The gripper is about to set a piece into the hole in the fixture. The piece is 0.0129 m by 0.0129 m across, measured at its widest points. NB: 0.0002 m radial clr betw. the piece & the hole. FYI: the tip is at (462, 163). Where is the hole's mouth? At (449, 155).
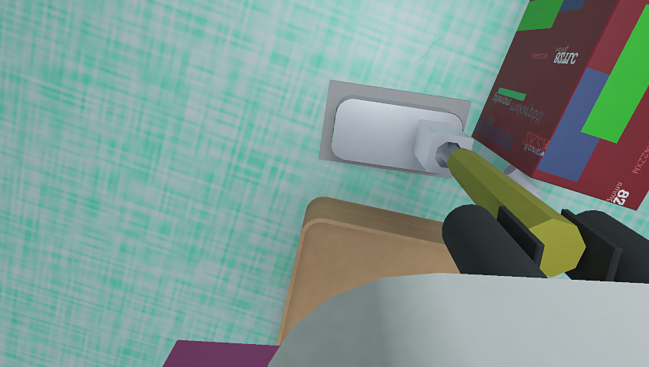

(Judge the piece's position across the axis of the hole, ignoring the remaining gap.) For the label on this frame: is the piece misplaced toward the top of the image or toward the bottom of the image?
Top

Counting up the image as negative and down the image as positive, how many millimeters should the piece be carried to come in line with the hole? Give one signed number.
+2.3 mm

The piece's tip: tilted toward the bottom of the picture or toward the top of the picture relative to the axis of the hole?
Down

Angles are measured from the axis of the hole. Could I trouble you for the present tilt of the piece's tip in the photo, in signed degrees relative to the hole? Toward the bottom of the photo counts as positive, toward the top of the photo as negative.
+4°

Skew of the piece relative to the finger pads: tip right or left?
Right

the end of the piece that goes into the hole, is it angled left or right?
right

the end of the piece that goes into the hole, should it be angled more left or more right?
left
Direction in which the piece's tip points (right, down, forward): [0.12, -0.24, 0.96]
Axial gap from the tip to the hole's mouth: 22.7 mm
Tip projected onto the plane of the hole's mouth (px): (449, 150)
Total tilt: 6°
